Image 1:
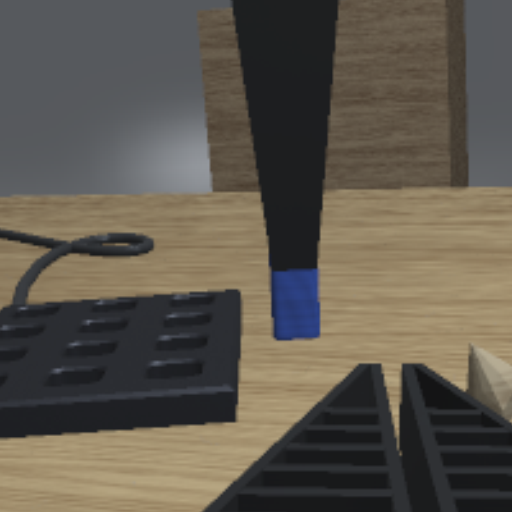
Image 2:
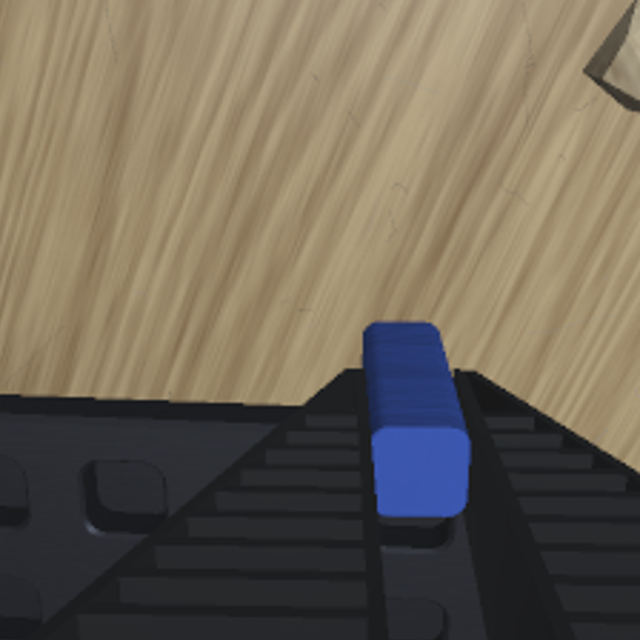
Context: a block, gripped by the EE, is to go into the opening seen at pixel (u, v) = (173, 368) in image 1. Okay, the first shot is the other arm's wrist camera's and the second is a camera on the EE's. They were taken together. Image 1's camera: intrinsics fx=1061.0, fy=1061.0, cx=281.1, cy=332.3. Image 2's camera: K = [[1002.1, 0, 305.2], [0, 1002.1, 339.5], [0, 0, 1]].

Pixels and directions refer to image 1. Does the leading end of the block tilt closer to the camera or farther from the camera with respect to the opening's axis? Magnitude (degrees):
Farther, 4°

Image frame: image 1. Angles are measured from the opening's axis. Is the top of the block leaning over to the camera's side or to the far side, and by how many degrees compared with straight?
To the camera's side, 4 degrees.

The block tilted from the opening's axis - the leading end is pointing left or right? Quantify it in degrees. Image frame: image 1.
Left, 1°

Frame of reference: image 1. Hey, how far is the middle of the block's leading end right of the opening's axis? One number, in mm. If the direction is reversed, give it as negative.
+38.6
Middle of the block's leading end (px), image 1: (296, 332)
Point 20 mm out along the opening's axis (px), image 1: (167, 305)
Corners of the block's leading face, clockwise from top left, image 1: (272, 326), (318, 323), (321, 338), (273, 341)
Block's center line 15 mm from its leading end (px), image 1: (294, 285)
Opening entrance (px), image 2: (409, 514)
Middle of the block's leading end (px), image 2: (400, 357)
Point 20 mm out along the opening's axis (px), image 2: (409, 568)
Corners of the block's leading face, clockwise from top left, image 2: (362, 320), (440, 321), (437, 393), (361, 392)
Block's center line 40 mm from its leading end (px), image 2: (415, 452)
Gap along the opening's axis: 8.0 mm
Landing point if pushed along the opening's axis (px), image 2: (400, 342)
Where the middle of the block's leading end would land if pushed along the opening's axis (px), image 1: (297, 357)
